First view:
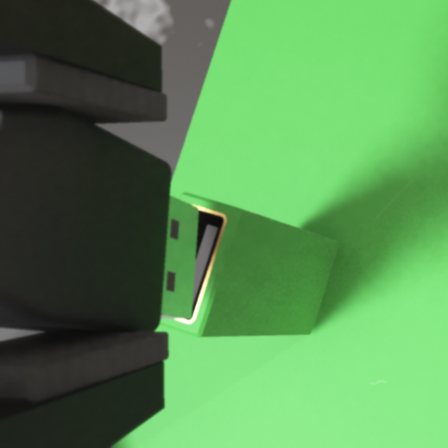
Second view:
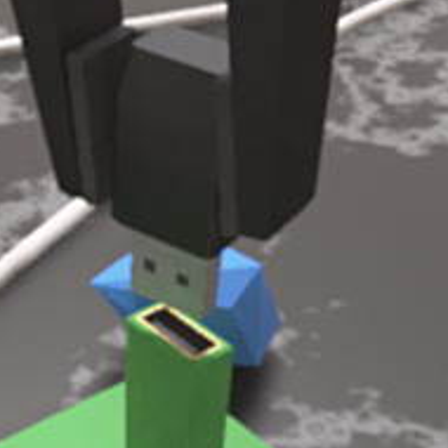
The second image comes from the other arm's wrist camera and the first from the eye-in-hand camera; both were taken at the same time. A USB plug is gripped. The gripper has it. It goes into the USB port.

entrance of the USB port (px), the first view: (189, 263)
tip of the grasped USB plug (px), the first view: (176, 262)
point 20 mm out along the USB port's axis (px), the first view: (93, 247)
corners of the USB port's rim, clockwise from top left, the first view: (187, 206), (225, 217), (191, 321), (154, 309)
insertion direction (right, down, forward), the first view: [0.17, 0.14, 0.97]
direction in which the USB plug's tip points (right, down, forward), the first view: [0.15, 0.20, 0.97]
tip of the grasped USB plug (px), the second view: (172, 298)
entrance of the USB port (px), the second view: (178, 331)
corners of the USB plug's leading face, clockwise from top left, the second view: (128, 290), (146, 275), (217, 307), (199, 323)
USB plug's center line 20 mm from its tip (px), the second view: (183, 172)
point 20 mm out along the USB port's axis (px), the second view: (184, 208)
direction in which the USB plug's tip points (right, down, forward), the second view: [-0.02, 0.71, 0.71]
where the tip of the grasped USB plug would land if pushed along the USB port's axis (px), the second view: (170, 335)
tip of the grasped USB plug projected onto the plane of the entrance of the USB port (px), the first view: (202, 266)
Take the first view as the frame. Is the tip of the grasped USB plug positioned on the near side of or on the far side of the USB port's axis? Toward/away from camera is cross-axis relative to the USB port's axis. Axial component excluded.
near side
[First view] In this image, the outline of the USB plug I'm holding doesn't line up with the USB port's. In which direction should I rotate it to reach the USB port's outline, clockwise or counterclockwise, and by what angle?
Clockwise, 17°.
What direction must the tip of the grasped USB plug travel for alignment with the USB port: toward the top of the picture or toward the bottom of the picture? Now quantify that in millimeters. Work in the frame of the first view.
up, 0.1 mm
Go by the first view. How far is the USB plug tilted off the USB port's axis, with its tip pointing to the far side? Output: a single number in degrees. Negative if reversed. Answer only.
1
